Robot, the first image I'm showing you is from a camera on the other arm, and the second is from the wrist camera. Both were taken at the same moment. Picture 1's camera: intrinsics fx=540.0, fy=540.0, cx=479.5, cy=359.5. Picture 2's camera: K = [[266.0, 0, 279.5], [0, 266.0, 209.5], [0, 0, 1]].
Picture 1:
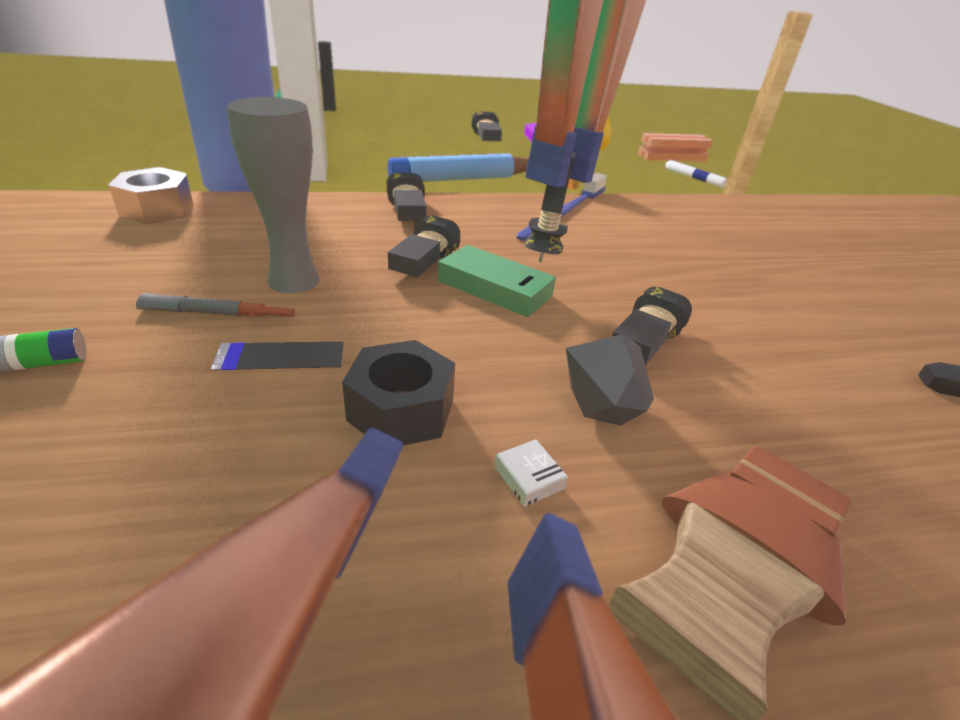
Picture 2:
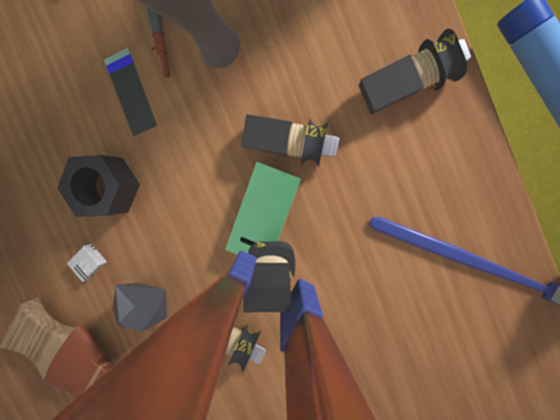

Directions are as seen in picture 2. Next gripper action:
Swing the gripped component's tail end 7.6° left and 2.9° toward the top of the picture, pivoting on its tip. Roll it 21.2° clockwise, as seen from its tail end. Shift the gripped component 15 mm left and 5 mm toward the top of the picture. Then guide it straight in.
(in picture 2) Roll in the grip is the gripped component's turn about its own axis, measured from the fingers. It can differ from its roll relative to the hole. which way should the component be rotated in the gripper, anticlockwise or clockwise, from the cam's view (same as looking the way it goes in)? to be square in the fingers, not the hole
clockwise
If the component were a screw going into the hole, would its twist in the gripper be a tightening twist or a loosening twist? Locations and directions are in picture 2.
It would be a loosening twist of 27.2 degrees.
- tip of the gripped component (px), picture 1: [540, 259]
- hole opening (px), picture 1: [526, 280]
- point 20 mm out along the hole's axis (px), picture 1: [531, 246]
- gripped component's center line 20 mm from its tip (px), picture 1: [548, 223]
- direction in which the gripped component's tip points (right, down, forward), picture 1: [-0.15, 0.85, 0.50]
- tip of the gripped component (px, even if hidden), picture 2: [271, 254]
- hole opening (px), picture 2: [249, 242]
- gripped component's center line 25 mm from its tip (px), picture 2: [270, 270]
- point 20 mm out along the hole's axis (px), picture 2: [240, 250]
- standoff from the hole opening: 6 mm
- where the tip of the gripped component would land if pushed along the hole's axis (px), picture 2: [273, 251]
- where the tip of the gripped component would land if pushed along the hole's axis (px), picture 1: [539, 269]
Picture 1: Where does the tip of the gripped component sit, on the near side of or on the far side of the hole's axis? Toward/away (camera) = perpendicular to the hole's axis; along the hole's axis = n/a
far side
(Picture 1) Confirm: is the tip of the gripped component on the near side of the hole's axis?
no
